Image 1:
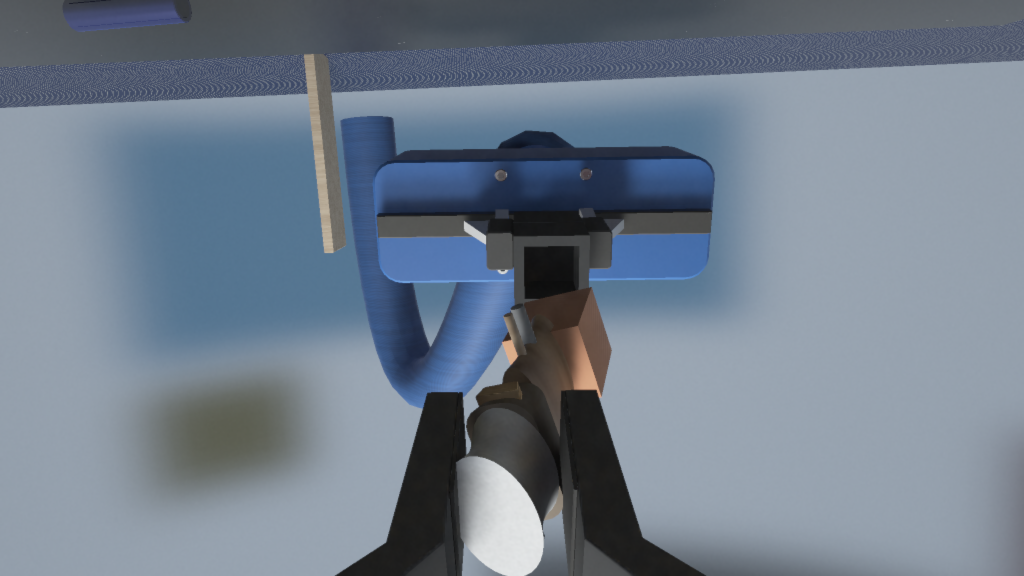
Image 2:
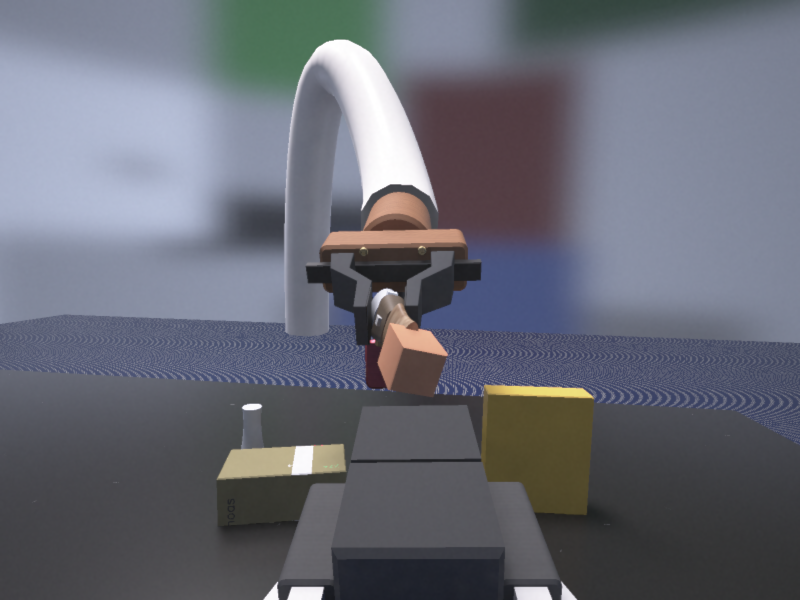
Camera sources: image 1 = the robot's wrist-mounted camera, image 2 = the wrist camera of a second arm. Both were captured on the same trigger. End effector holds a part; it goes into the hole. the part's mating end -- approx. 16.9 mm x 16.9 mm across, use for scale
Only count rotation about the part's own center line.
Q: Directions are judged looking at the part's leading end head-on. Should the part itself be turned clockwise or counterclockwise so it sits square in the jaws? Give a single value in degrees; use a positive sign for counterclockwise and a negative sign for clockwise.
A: 19
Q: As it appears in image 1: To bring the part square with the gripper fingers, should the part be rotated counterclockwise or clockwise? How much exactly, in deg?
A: clockwise, 19°
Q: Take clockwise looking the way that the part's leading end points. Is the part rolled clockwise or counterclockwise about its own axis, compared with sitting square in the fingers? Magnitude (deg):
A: counterclockwise, 19°
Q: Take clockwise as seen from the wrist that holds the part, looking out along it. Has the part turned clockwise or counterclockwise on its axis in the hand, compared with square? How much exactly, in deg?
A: counterclockwise, 19°
